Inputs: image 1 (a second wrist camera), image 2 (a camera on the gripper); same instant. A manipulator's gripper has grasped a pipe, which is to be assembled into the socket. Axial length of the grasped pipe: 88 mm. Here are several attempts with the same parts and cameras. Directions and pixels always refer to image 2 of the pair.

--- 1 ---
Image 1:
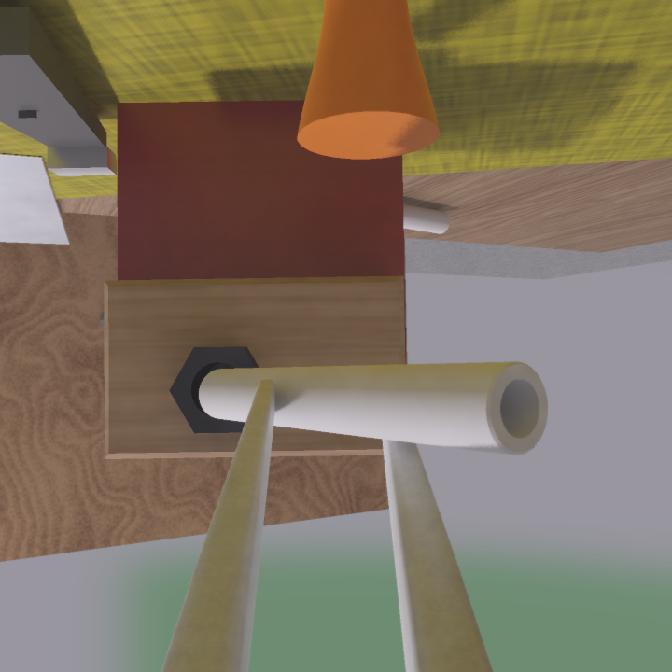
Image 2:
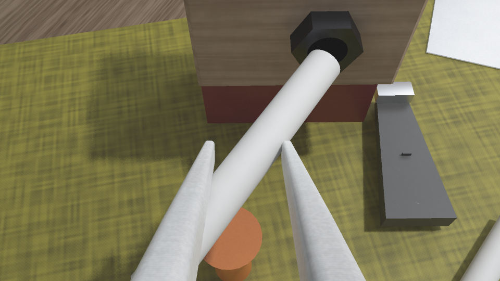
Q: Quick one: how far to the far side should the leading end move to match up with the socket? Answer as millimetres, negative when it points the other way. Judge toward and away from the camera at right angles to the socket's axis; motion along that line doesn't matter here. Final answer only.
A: 1.0

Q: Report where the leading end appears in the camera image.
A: (323, 64)

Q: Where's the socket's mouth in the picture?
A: (327, 52)

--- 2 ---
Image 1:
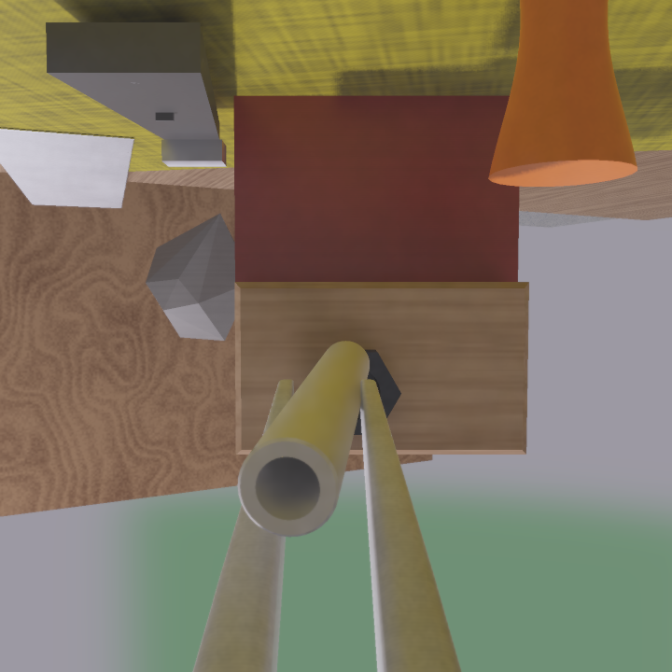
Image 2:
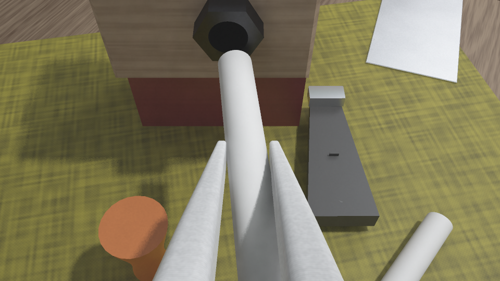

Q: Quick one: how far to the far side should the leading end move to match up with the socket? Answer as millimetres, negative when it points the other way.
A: -7.8

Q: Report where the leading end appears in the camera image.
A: (234, 63)

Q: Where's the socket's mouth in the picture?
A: (228, 37)

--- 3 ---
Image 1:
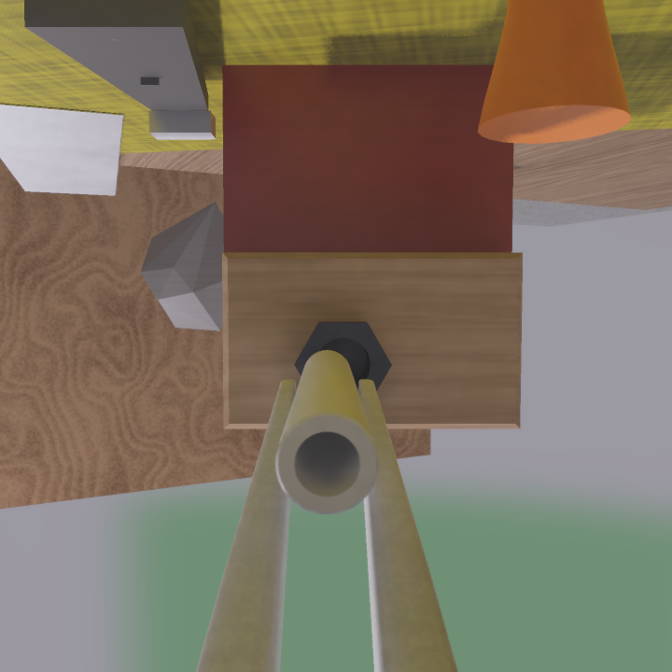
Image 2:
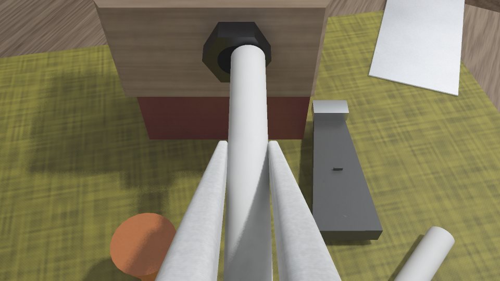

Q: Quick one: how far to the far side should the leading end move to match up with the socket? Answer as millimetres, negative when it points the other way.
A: 2.2

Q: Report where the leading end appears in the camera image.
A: (248, 58)

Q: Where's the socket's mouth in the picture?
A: (236, 61)

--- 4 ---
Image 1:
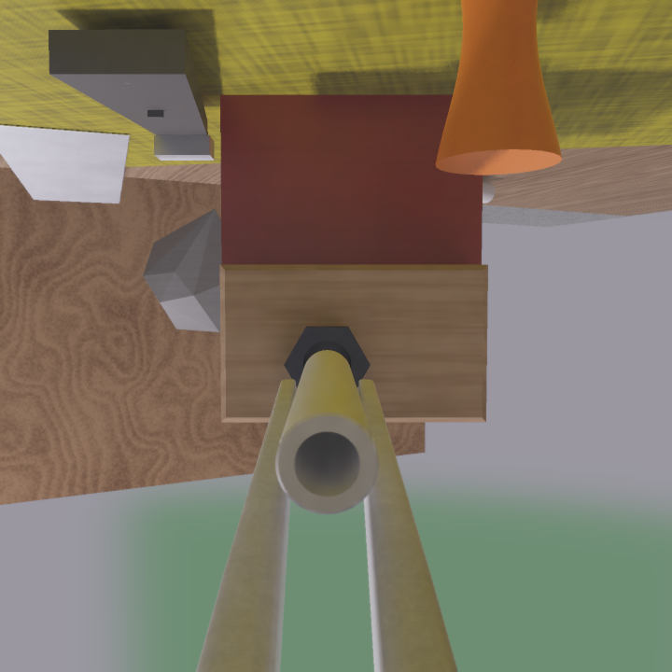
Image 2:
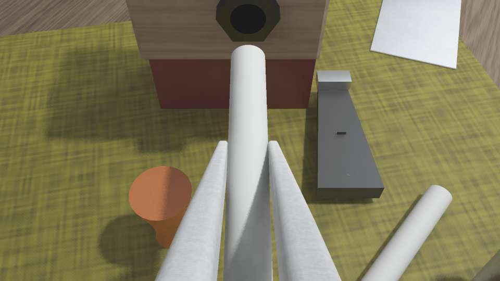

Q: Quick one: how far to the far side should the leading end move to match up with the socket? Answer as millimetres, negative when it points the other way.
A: 0.0

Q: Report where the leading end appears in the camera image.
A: (248, 58)

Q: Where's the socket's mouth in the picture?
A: (248, 19)

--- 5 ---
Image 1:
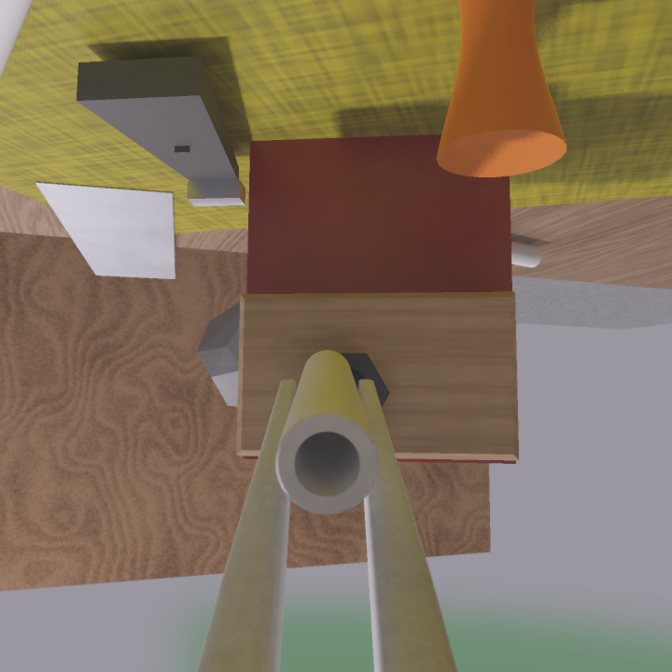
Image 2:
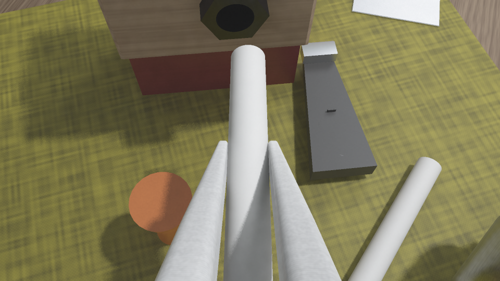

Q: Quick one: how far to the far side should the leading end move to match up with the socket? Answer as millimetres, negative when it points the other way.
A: -4.6

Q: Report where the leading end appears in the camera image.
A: (248, 58)

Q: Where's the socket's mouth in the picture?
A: (235, 18)
